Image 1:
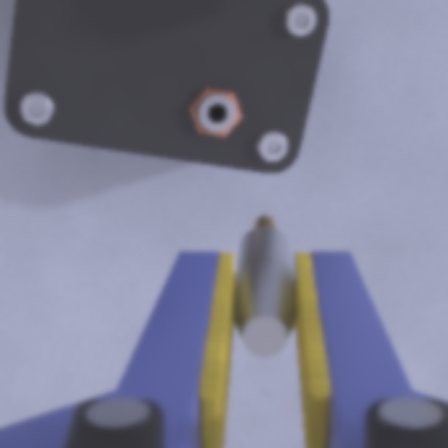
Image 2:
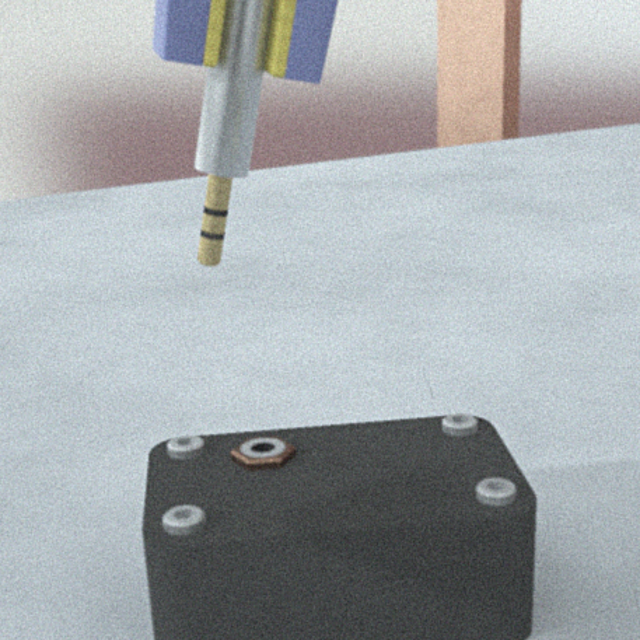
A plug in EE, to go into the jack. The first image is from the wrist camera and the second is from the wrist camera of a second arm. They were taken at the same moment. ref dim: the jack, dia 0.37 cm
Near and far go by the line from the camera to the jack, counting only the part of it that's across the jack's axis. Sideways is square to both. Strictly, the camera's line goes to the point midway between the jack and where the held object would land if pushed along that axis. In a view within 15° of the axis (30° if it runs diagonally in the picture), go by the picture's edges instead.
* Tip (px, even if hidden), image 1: (265, 225)
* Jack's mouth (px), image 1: (217, 113)
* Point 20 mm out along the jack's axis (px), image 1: (236, 142)
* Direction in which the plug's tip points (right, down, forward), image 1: [0.00, -0.31, 0.95]
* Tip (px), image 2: (208, 264)
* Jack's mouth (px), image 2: (263, 447)
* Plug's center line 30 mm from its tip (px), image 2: (237, 56)
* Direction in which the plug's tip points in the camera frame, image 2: [-0.19, 0.91, 0.36]
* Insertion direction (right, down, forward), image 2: [0.02, 0.93, 0.37]
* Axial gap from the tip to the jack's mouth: 2.52 cm
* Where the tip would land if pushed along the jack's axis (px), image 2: (220, 421)
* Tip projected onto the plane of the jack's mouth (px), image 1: (237, 178)
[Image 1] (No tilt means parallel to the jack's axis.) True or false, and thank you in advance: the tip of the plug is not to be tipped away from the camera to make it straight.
True
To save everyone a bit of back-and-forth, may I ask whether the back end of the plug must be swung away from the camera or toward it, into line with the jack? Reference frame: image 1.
Away
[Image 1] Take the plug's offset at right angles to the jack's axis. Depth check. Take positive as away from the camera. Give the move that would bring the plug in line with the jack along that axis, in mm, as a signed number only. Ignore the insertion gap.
-12.2
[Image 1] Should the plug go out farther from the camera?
No
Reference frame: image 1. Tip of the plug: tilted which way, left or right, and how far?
8° to the right
